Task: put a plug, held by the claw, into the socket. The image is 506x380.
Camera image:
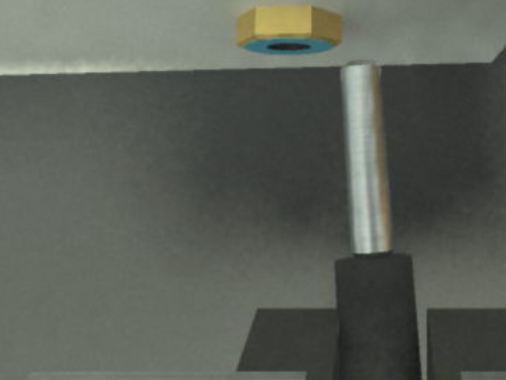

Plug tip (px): (359, 62)
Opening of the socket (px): (288, 46)
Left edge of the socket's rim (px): (266, 47)
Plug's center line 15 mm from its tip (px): (370, 223)
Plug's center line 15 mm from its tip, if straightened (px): (362, 223)
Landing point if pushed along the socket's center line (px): (359, 45)
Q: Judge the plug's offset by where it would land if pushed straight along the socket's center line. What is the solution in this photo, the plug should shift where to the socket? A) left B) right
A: A
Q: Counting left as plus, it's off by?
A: -7.1 mm
